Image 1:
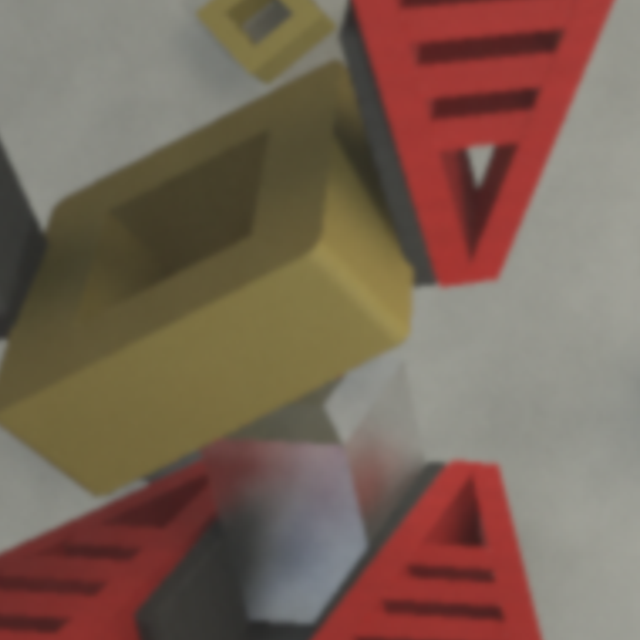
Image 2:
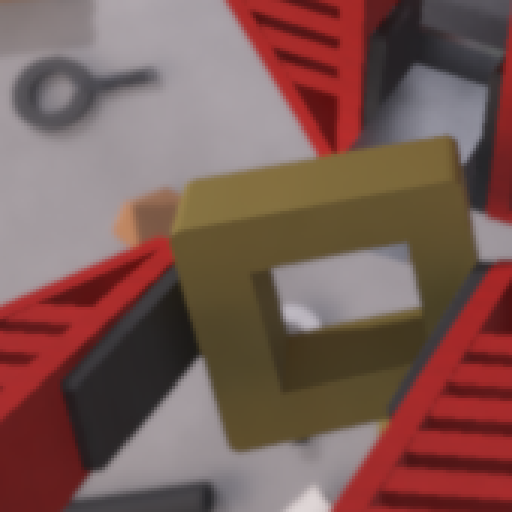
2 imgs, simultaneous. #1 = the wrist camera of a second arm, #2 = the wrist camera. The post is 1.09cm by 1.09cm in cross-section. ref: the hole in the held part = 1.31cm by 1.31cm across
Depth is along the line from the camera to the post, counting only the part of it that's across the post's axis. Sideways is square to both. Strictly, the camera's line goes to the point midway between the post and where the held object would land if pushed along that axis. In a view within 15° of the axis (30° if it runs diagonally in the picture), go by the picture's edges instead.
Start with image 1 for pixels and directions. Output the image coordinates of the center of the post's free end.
[298, 375]
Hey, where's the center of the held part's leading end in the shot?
[269, 310]
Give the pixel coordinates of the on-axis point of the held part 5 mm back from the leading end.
[221, 265]
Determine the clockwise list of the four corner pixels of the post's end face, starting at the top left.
[275, 346], [363, 351], [323, 405], [230, 400]
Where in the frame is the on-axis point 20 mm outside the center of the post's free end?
[241, 139]
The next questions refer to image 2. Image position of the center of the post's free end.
[377, 229]
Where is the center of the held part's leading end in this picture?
[347, 263]
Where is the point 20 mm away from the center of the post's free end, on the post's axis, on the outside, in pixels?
[276, 372]
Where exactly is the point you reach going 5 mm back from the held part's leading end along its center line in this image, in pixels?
[345, 291]
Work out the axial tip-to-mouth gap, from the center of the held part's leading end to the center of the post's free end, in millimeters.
7
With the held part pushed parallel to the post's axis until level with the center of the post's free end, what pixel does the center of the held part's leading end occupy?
[378, 218]
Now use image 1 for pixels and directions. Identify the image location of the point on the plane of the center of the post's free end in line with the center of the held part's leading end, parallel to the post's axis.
[288, 387]
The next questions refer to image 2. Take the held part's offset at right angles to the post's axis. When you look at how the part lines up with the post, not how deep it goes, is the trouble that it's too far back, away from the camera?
No
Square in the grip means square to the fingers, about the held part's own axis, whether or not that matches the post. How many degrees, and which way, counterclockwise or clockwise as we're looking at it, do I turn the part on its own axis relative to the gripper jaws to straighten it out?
4 degrees clockwise
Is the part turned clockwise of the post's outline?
No.
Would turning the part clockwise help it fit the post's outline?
Yes.
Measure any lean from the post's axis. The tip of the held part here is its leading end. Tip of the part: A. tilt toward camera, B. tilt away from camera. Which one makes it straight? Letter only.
A
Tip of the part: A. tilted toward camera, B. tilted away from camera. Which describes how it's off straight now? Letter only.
B
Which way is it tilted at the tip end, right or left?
left
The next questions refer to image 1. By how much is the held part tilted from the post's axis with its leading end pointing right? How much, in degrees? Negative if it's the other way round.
27
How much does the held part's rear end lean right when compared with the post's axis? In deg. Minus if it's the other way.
-27
